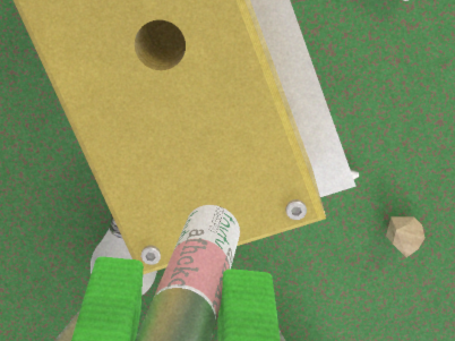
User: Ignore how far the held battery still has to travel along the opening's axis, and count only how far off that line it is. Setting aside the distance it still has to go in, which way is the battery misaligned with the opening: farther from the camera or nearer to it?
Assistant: Farther

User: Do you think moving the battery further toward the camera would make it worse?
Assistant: No

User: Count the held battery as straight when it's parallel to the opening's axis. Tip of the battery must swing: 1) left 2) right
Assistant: 1

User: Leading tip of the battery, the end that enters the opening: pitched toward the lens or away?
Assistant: Toward the lens

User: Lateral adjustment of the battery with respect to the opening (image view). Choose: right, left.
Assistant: Left

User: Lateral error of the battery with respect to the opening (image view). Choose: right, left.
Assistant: Right
